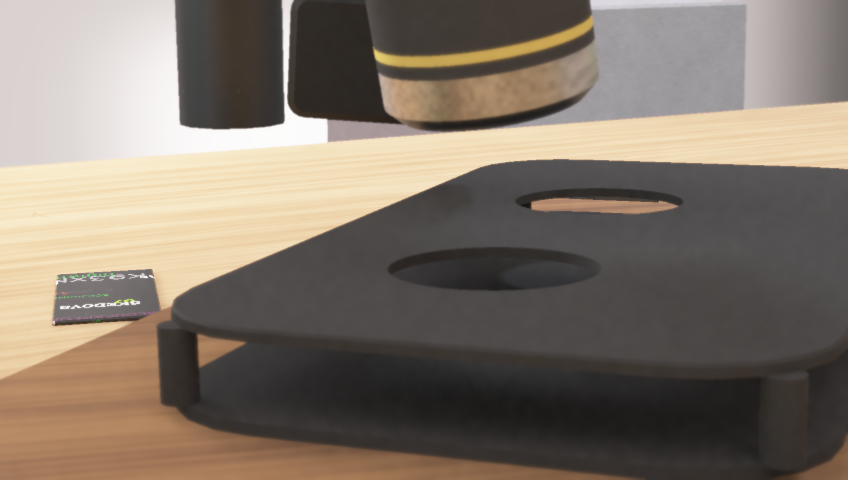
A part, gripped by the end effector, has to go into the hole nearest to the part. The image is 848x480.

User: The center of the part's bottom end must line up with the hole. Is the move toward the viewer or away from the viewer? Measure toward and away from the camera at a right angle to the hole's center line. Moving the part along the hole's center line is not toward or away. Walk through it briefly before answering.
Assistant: Bottom at (493, 104), hole at (494, 267)
Gap along the axis ≈ 23.7 mm
Pushed straight in, it lands at (494, 277)
Its miss has a component of 10.4 px toward the viewer
Scale that way ≈ 1.49 px/mm
Offset = 10.4 / 1.49 = 7.0 mm
Answer: away
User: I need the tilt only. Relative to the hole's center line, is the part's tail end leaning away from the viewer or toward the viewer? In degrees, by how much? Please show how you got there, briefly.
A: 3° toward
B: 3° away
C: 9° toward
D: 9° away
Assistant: If it were straight, the part would be seen about 85° from end-on
It's seen about 76° from end-on
Its tail end leans 85 - 76 = 9° toward the viewer, so its bottom points away from the viewer
Answer: C
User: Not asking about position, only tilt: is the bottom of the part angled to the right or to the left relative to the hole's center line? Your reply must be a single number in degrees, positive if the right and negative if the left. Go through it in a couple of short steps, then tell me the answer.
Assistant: Bottom at (493, 104)
10 mm back along its center line: (482, 30)
If it were straight, that would be at (492, 28)
The difference has a component of 10.5 px to the left
At about 7.59 px/mm, that's 10.5 / 7.59 = 1.4 mm
Its tail end leans asin(1.4 / 10) = 8° that way, so its bottom points to the right
Answer: 8
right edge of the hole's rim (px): (601, 266)
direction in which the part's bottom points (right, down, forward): [0.16, 0.93, 0.32]
